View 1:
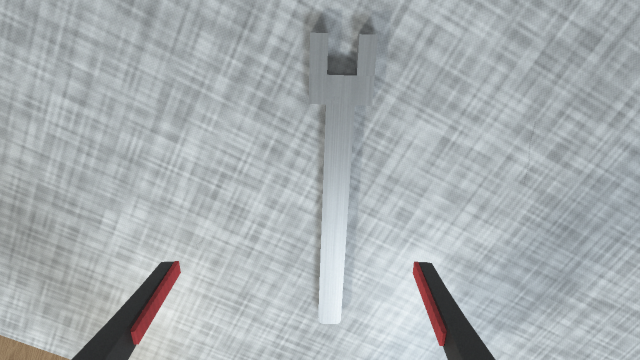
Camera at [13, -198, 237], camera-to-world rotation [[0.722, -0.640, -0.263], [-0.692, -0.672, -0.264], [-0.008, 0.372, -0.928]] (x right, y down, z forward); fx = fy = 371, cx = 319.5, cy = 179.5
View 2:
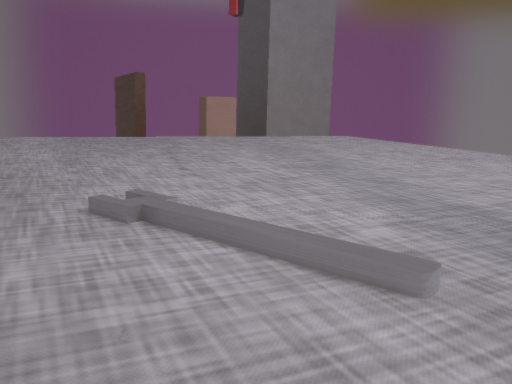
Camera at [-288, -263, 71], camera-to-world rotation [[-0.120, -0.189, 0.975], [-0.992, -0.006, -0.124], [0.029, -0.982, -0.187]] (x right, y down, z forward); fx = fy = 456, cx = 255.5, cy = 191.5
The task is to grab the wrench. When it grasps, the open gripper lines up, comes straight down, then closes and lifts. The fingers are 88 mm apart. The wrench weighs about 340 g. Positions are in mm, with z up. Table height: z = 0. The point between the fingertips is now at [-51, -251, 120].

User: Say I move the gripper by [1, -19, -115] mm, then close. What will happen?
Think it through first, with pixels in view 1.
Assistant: Open fingertips: [263, 183] and [393, 184]
Their height above the table: 5 mm
Way in: clear.
The fingers overlap it by 5 mm from their tips.
Width at the pads: 16 mm
Once gripped, the pads press on it head-on.
Weight: about 340 g
Center of mass: [335, 185], 1 mm horizontally from the middle of where it's gripped
The pads can hold that.
Answer: It's held firmly, and lifts cleanly.

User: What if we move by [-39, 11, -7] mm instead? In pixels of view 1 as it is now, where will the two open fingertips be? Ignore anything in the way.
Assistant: [106, 294] and [317, 294]

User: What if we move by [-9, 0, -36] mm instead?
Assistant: [196, 233] and [381, 233]

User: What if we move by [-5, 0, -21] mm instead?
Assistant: [191, 243] and [393, 244]

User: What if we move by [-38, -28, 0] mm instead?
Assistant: [178, 358] and [385, 359]

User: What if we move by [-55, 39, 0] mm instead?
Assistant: [13, 287] and [238, 288]

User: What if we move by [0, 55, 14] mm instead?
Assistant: [18, 182] and [308, 183]

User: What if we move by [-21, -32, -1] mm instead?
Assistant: [210, 339] and [420, 340]
